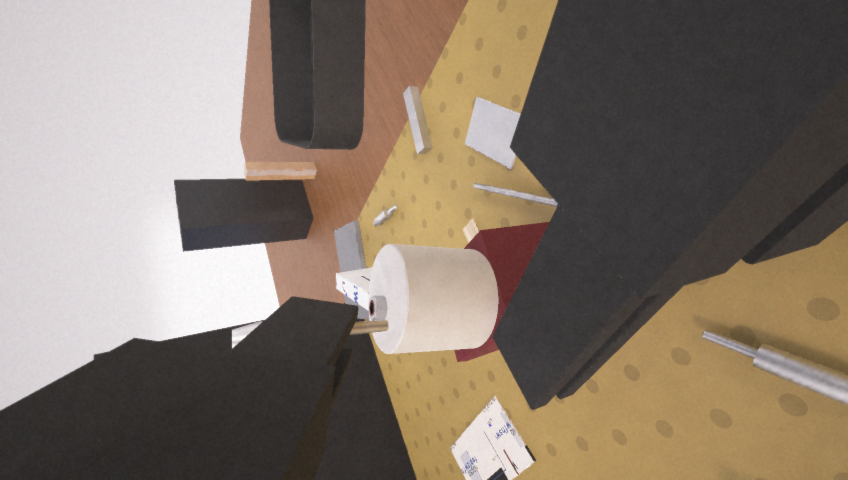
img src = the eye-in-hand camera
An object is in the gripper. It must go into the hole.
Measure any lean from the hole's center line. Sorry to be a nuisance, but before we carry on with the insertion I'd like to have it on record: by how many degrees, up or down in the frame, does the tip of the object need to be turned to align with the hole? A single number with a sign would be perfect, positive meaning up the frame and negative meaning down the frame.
-4°
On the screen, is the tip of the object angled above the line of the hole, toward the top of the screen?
Yes
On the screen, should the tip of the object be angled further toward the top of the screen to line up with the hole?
No
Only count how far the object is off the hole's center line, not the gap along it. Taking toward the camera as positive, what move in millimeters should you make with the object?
-21.0 mm
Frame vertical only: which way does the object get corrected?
Toward the top
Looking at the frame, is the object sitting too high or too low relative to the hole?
Too low
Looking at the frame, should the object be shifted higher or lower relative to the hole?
Higher
